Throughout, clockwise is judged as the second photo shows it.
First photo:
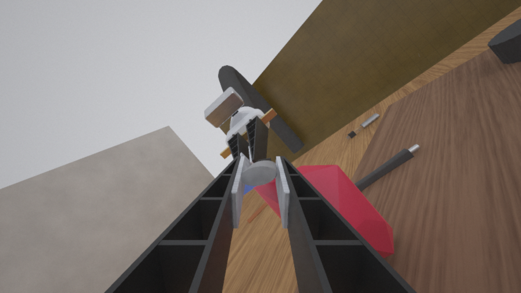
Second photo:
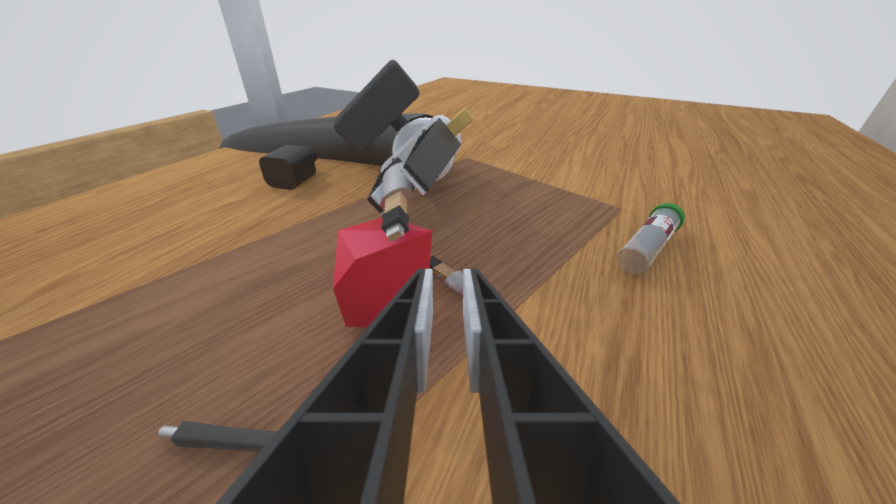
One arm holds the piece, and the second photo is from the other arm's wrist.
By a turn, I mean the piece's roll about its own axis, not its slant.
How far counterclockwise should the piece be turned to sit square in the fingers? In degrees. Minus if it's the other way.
10
